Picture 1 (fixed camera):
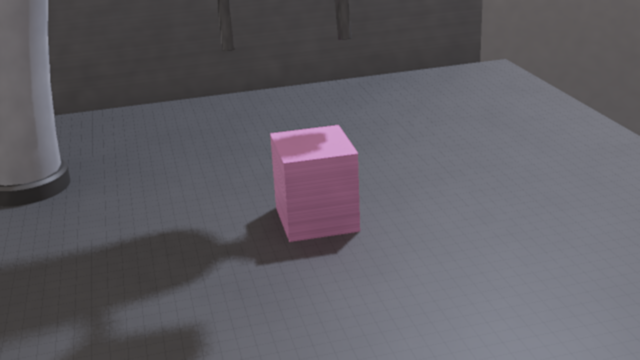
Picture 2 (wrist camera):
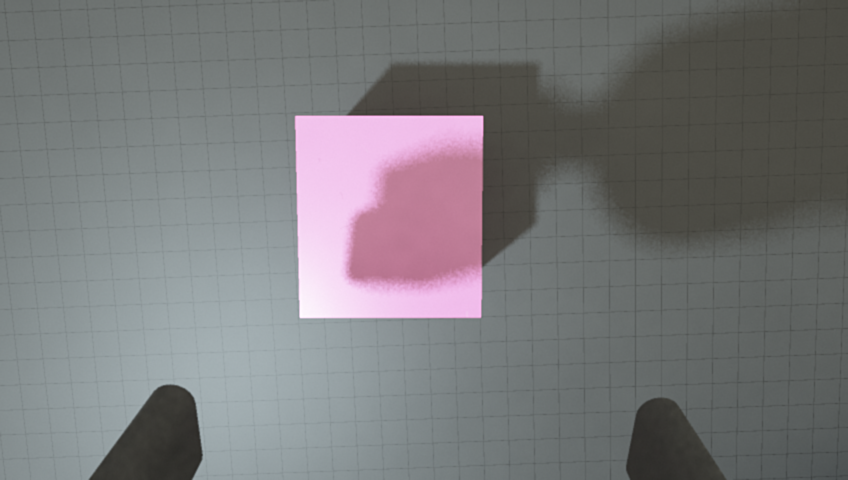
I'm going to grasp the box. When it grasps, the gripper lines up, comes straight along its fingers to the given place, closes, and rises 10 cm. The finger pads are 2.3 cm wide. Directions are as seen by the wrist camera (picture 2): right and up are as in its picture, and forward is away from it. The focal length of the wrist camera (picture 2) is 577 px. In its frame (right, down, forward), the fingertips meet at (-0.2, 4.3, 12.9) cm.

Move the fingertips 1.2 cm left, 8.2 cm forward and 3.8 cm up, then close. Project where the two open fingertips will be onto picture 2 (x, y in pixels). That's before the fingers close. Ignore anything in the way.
(254, 249) and (517, 256)

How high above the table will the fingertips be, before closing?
7.1 cm

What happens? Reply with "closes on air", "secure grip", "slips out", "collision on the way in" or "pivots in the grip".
secure grip
